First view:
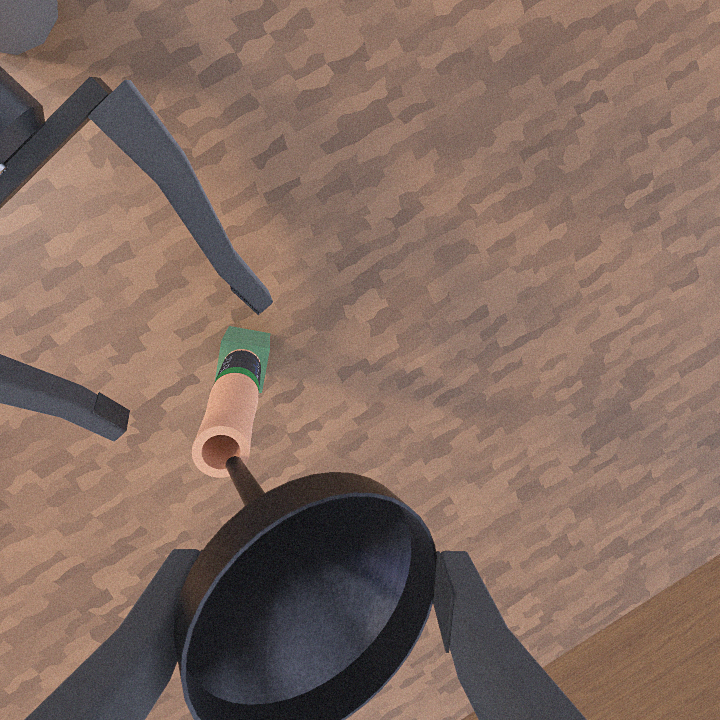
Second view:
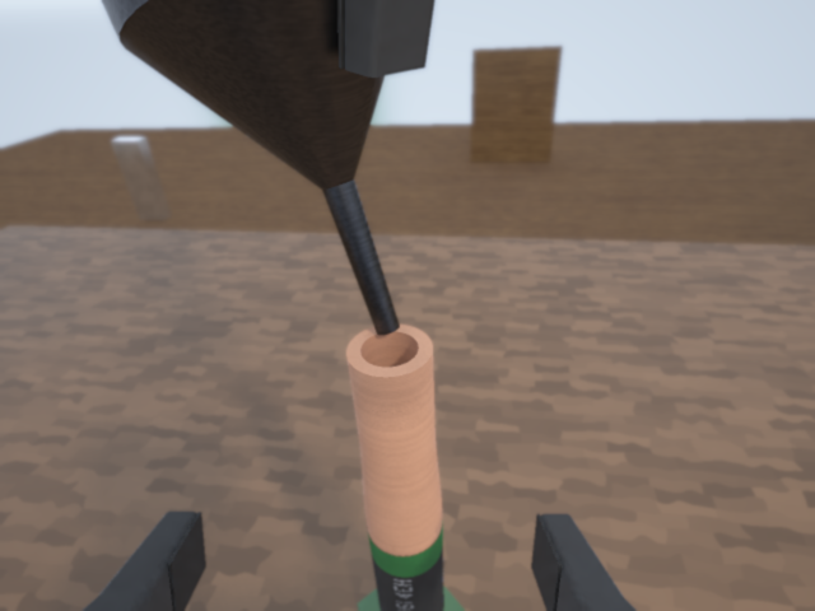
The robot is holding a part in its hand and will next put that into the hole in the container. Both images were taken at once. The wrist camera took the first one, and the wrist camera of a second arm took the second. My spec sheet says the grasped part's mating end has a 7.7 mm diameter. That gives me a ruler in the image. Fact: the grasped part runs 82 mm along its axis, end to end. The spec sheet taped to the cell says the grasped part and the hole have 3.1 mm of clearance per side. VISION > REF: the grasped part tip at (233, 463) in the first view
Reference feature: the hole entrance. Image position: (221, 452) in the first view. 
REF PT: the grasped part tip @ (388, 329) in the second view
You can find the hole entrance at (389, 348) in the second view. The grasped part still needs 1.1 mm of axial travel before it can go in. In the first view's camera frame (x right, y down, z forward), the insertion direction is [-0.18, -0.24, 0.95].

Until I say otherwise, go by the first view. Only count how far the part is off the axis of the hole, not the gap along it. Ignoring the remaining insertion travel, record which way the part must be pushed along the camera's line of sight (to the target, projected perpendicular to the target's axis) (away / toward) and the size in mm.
Toward, 3.3 mm
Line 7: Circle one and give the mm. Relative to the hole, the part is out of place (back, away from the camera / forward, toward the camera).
Back, away from the camera, 3.3 mm
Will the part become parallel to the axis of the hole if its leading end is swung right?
yes
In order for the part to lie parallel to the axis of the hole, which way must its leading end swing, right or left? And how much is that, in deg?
18° right
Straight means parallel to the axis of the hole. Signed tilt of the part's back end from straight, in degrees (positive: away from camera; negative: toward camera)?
-5°
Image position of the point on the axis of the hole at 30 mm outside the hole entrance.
(210, 495)
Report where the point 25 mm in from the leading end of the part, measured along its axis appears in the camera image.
(252, 495)
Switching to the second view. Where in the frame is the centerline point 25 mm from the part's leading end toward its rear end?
(355, 233)
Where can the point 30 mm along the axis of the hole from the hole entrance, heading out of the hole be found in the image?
(379, 231)
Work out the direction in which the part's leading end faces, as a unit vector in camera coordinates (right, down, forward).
[0.29, 0.89, 0.34]
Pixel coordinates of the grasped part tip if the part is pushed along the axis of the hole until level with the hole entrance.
(388, 333)
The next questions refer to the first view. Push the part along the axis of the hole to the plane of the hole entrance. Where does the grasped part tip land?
(234, 462)
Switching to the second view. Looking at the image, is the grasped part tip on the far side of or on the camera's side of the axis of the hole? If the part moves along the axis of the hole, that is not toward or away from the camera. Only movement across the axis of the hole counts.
far side
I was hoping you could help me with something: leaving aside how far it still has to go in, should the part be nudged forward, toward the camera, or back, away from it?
forward
